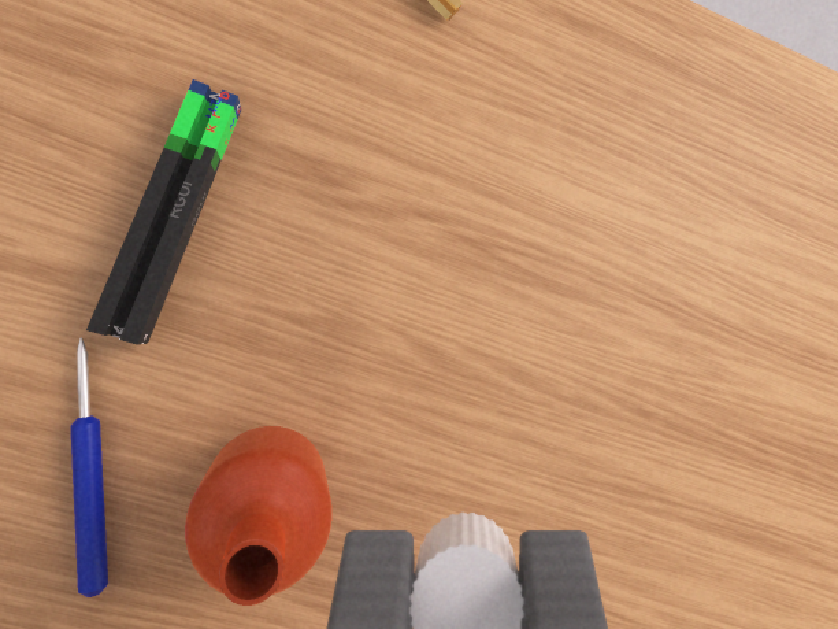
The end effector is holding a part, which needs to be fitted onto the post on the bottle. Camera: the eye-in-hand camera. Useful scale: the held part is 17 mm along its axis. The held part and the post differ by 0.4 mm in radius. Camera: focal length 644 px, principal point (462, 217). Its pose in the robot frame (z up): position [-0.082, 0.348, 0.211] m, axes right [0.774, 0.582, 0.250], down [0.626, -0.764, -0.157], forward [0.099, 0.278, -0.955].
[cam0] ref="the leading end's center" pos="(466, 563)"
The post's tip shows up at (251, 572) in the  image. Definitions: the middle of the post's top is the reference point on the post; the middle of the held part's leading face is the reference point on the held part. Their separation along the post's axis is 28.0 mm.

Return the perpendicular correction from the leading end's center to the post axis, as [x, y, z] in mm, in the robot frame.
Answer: [-24.0, -27.8, 0.0]

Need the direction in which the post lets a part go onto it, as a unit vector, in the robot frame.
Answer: [0.00, 0.00, -1.00]

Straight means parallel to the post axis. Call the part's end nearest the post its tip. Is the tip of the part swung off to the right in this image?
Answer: Yes.

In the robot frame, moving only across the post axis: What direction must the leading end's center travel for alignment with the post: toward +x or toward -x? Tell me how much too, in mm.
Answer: -x, 24.0 mm

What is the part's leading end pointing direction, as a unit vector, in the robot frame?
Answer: [0.20, 0.15, -0.97]

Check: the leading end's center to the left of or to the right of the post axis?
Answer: Right

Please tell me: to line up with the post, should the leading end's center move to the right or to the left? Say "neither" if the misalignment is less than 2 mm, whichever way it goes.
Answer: Left

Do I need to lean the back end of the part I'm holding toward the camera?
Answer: No.

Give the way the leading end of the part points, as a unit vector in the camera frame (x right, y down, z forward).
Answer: [0.00, 0.17, 0.99]

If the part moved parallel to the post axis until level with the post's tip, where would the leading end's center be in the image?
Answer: (432, 516)
